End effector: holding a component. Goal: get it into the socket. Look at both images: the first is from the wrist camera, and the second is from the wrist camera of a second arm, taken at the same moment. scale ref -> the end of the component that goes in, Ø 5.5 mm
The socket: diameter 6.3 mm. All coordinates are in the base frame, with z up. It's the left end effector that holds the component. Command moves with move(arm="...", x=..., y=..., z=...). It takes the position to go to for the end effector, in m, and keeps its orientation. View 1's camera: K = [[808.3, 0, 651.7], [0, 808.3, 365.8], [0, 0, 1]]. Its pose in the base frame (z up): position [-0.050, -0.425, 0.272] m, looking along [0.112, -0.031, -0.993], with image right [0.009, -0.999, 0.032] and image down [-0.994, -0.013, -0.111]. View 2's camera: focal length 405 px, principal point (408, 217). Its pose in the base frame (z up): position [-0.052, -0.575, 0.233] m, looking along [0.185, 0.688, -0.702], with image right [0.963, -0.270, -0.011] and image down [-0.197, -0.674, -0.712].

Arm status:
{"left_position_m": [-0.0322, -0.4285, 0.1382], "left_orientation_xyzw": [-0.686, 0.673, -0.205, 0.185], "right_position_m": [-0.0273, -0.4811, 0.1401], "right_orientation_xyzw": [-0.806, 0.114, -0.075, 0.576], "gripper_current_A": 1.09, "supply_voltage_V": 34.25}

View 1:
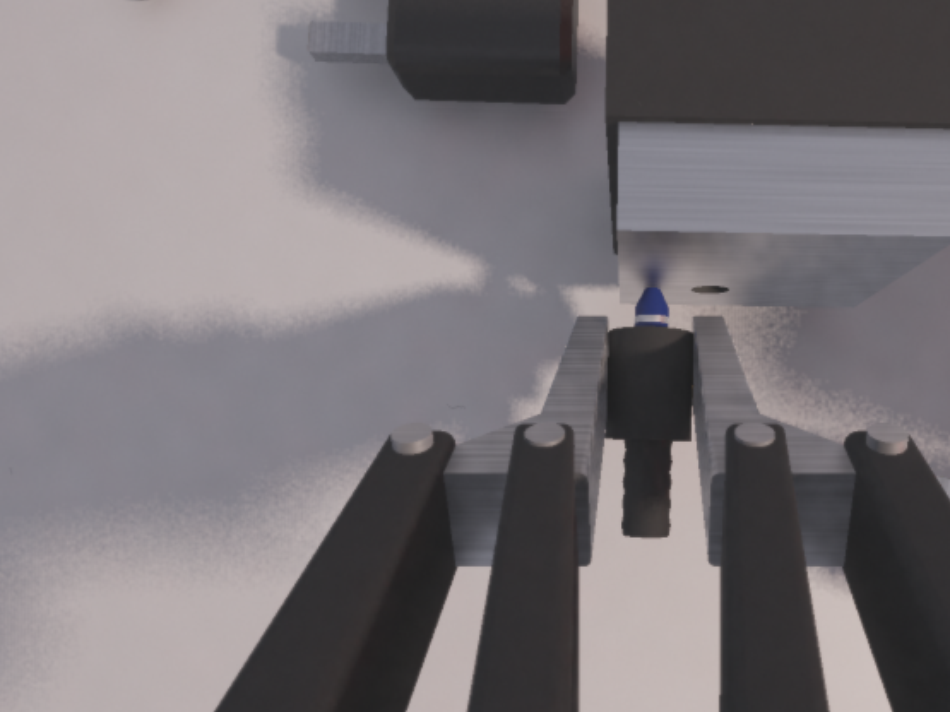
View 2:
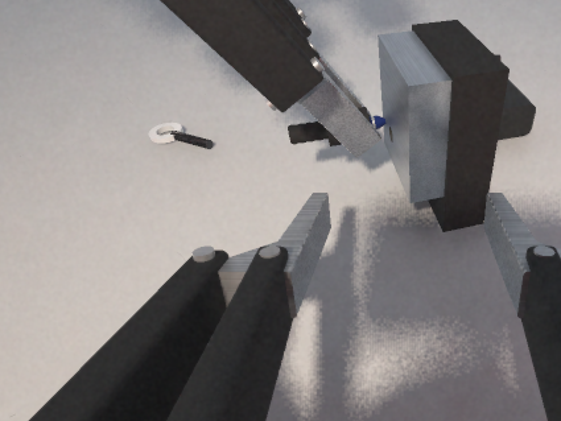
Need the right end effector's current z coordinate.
0.1401
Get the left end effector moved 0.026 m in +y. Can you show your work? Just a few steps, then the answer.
Now at [-0.0322, -0.4285, 0.1382]
Move by [0.0000, 0.0260, 0.0000]
x: -0.0322 + 0.0000 = -0.0322
y: -0.4285 + 0.0260 = -0.4025
z: 0.1382 + 0.0000 = 0.1382
=> move(arm="left", x=-0.0322, y=-0.4025, z=0.1382)
